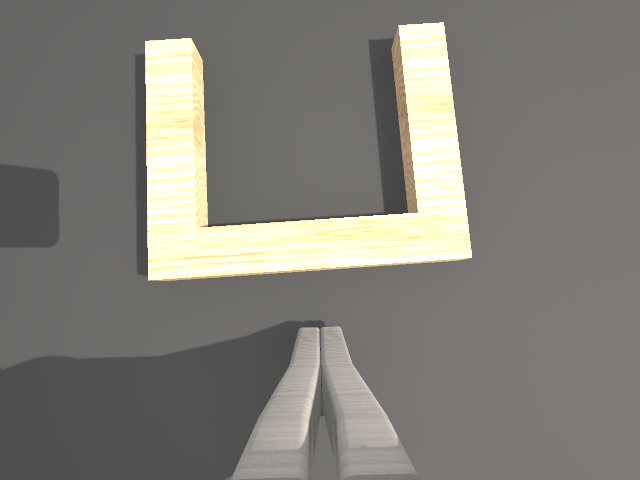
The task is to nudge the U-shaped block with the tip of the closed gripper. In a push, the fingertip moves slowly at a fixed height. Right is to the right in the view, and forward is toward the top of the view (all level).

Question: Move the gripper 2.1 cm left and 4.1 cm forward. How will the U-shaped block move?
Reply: It slides, and turns clockwise by about 15° (seen from above).
